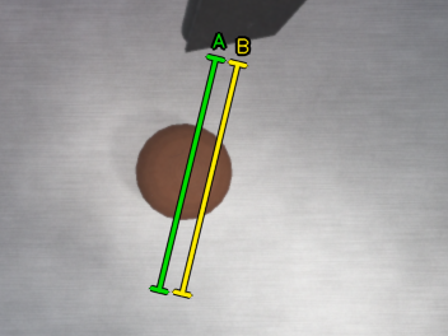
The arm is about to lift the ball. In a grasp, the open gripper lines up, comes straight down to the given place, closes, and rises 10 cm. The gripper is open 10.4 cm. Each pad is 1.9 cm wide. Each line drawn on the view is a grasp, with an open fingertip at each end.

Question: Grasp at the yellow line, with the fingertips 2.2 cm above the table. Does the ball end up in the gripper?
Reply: Yes
